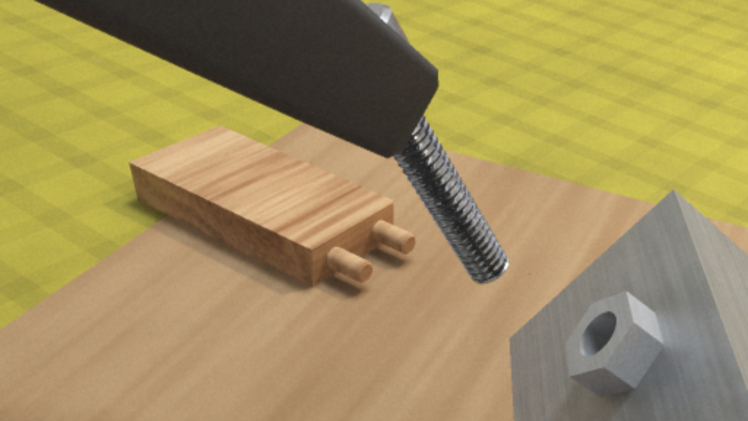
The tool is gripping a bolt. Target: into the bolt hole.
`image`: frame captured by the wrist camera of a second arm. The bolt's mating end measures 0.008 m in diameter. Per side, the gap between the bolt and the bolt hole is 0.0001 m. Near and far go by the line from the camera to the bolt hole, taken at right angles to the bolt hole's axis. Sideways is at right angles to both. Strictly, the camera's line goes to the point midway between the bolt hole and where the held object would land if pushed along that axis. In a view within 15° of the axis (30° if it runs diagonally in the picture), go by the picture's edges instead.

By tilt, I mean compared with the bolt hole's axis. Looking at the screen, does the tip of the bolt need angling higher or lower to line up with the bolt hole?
Higher
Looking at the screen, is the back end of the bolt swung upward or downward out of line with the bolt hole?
upward
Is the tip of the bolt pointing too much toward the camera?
No
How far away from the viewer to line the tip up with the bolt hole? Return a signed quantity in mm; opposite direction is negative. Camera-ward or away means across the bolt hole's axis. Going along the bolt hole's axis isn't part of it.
-30
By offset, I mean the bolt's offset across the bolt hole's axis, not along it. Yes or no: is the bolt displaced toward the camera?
No
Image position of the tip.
(490, 270)
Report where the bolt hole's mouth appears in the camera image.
(597, 333)
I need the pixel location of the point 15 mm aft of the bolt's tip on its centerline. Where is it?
(452, 208)
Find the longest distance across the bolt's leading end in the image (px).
41 px
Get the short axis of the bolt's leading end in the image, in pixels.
23 px
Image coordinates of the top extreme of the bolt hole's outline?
(612, 312)
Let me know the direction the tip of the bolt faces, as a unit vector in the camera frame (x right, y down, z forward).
[0.41, 0.64, 0.65]
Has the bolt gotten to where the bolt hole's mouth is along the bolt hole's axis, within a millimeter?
No
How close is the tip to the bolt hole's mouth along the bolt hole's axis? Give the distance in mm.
9 mm
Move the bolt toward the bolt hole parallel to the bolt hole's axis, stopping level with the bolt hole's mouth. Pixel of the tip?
(527, 295)
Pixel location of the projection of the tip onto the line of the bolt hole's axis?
(556, 304)
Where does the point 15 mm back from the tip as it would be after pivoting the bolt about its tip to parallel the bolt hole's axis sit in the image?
(426, 224)
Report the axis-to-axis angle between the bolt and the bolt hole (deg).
24°
